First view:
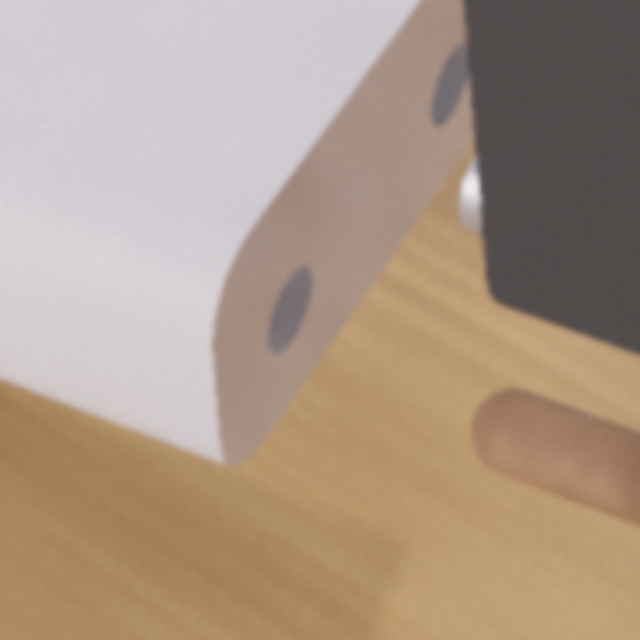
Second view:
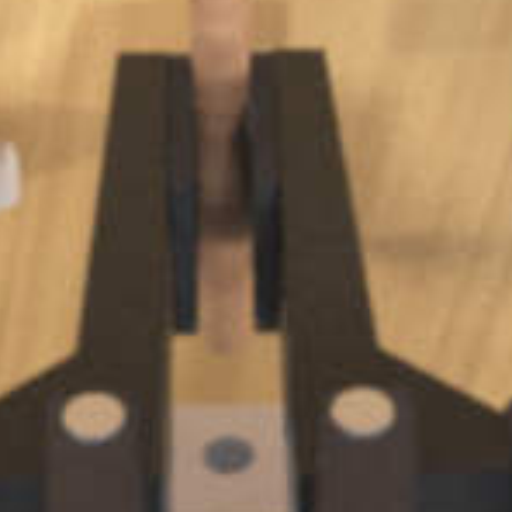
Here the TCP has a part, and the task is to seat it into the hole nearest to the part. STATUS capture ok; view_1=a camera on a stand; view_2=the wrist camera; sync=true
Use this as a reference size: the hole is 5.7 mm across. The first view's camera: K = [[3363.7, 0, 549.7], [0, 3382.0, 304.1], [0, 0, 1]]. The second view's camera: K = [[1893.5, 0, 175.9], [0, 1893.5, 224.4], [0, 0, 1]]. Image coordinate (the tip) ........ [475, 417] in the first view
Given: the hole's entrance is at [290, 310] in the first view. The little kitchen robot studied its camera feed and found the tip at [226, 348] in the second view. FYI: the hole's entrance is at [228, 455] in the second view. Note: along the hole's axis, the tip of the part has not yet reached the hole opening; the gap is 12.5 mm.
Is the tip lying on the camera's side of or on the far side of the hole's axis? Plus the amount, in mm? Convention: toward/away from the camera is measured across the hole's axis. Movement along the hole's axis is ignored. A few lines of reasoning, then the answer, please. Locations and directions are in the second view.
The second view: tip at [226, 348], hole at [228, 455]
The first view: tip at [475, 417], hole at [290, 310]
Let g be the gap along the axis, d the offset away from the second view's camera, and s the offset to the right in the second view
s ≈ 0.1 mm
In the second view it looks 11.2 mm out along the axis: 0.7 g + 0.72 d = 11.2
In the first view it looks 12.7 mm out along the axis: 0.94 g + 0.27 d - 0.21 s = 12.7
Solving: g = 12.6 mm, d = 3.3 mm
Answer: 3.3 mm to the far side

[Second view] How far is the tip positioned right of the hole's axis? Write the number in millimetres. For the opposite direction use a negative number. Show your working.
Tip at [226, 348], hole at [228, 455]
Gap along the axis ≈ 12.5 mm
Pushed straight in, it lands at [228, 432]
Its miss has a component of 0.5 px right
Scale that way ≈ 9.12 px/mm
Offset = 0.5 / 9.12 = 0.1 mm
Answer: +0.1
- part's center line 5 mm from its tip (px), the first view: [549, 445]
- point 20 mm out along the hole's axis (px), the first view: [589, 420]
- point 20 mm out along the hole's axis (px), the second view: [225, 317]
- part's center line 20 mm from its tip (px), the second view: [223, 200]
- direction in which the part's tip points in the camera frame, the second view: [0.03, 0.78, 0.63]
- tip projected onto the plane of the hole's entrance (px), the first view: [292, 350]
